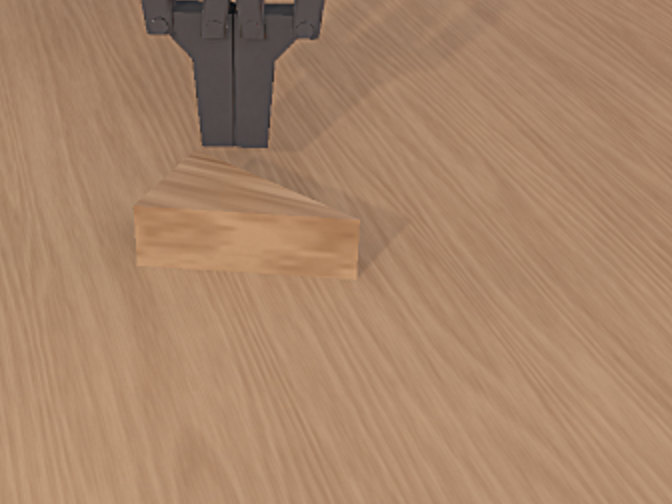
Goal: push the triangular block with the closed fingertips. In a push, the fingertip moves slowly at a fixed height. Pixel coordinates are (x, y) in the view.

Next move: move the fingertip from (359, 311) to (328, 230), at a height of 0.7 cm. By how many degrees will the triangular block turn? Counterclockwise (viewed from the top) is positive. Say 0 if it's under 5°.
30
